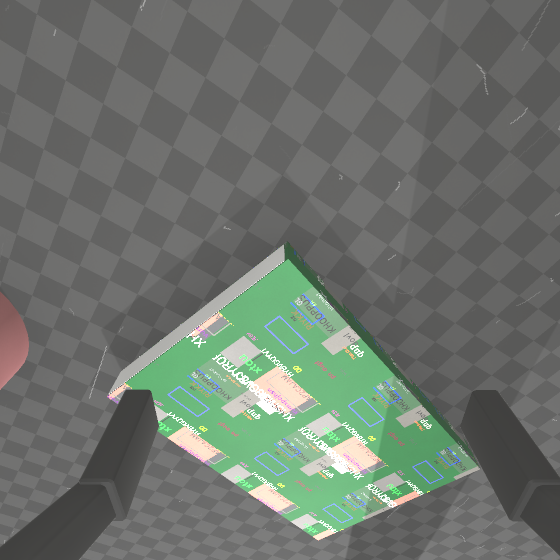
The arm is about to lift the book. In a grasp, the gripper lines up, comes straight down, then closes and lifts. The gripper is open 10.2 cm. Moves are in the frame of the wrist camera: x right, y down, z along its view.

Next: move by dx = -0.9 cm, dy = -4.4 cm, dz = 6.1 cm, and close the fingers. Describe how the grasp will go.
It slips out as the fingers close.
